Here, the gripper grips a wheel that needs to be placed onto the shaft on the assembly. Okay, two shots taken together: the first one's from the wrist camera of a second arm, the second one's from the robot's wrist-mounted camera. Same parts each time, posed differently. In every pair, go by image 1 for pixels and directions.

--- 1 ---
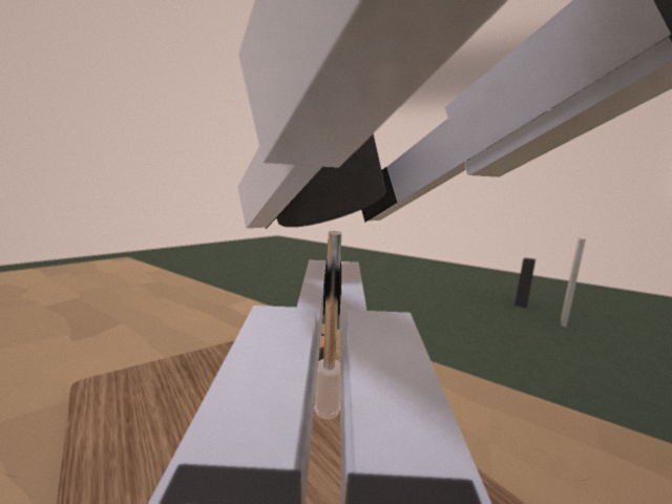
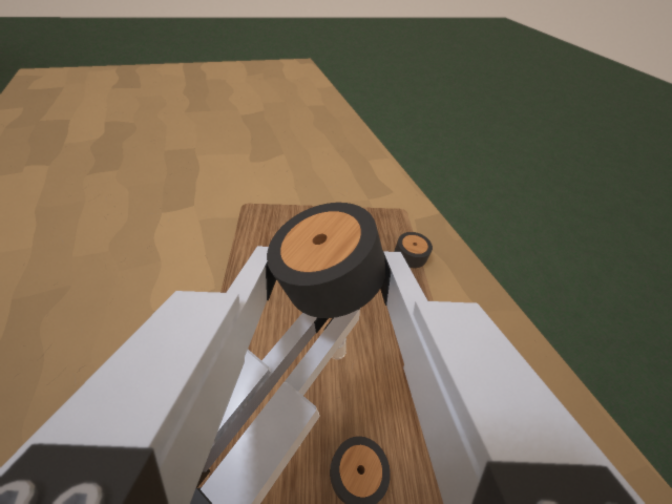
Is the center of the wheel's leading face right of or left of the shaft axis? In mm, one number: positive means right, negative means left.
-1.8
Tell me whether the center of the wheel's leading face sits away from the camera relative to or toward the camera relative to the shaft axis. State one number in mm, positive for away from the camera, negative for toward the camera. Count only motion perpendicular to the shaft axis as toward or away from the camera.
4.1
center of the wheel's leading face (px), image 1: (331, 207)
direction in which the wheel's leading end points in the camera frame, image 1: [0.28, 0.89, 0.35]

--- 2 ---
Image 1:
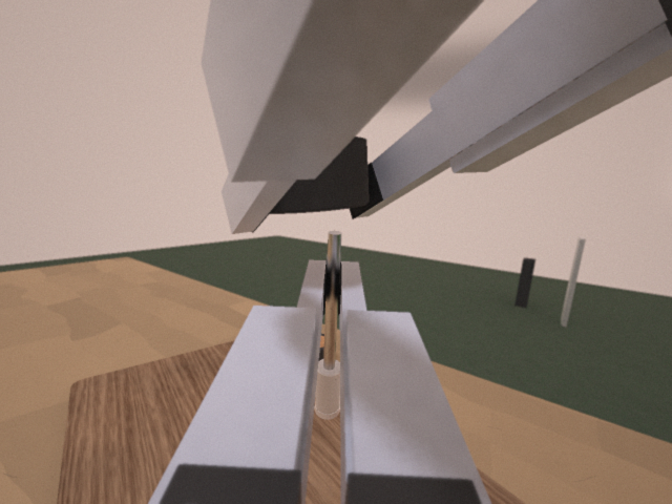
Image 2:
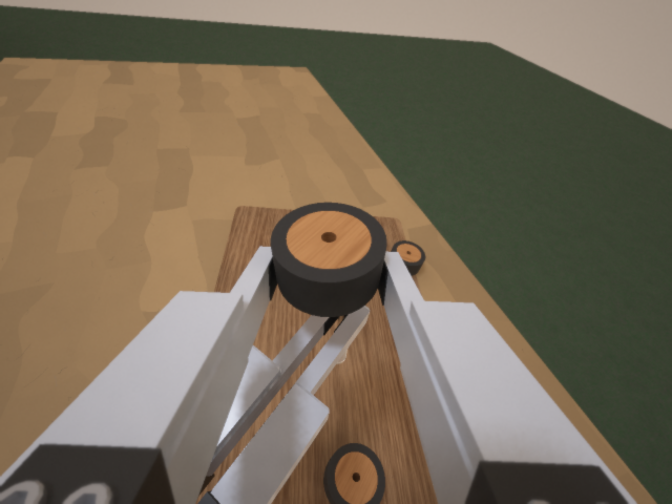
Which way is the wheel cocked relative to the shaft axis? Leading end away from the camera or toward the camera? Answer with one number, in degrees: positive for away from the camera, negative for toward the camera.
-7
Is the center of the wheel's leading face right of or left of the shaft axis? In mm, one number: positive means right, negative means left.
-9.7
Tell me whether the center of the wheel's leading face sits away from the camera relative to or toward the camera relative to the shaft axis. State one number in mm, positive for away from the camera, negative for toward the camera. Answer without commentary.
-1.1
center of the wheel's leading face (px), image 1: (310, 207)
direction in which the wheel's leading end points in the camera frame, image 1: [0.07, 0.97, 0.25]

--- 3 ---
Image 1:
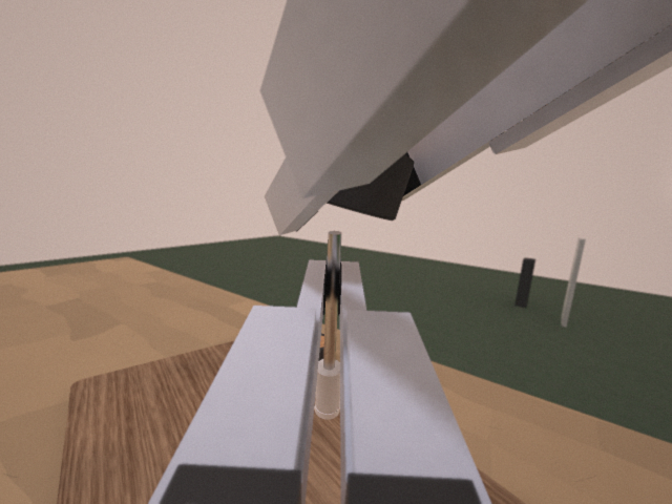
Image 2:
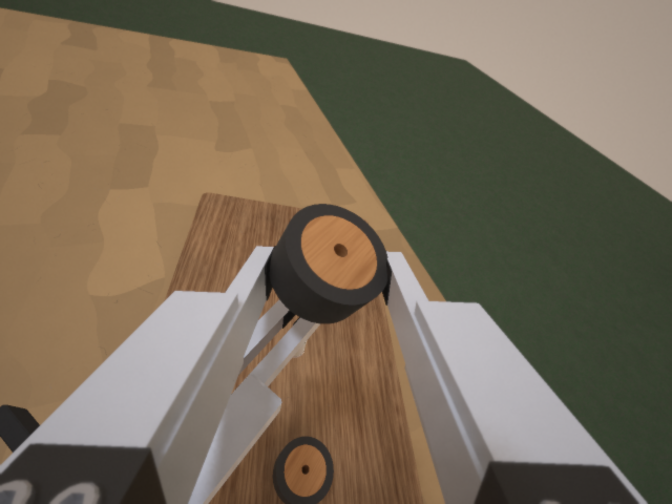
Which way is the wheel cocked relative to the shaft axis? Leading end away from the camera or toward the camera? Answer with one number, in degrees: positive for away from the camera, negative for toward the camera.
-9
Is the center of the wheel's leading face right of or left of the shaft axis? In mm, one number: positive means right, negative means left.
1.6
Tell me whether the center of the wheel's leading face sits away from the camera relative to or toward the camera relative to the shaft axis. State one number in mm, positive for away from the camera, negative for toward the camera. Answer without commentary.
3.3
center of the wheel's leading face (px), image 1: (340, 205)
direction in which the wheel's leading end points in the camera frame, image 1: [-0.28, 0.94, 0.21]
